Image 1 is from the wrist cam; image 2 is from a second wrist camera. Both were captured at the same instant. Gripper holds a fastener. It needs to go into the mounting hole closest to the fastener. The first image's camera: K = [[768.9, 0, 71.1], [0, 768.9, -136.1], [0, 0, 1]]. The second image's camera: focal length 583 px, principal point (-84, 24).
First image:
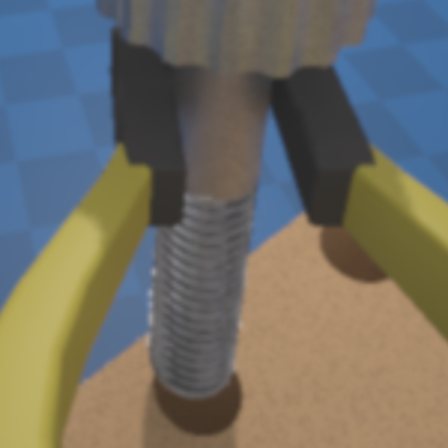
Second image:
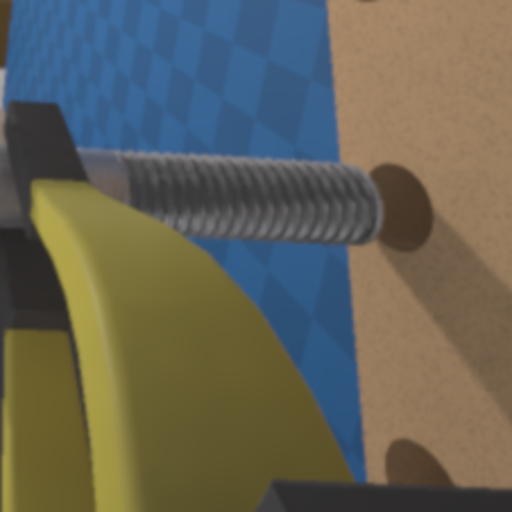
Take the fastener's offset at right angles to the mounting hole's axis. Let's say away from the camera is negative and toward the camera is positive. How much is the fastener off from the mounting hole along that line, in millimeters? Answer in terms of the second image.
-2.9 mm
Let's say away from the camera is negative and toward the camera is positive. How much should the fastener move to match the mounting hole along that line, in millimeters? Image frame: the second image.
+2.9 mm
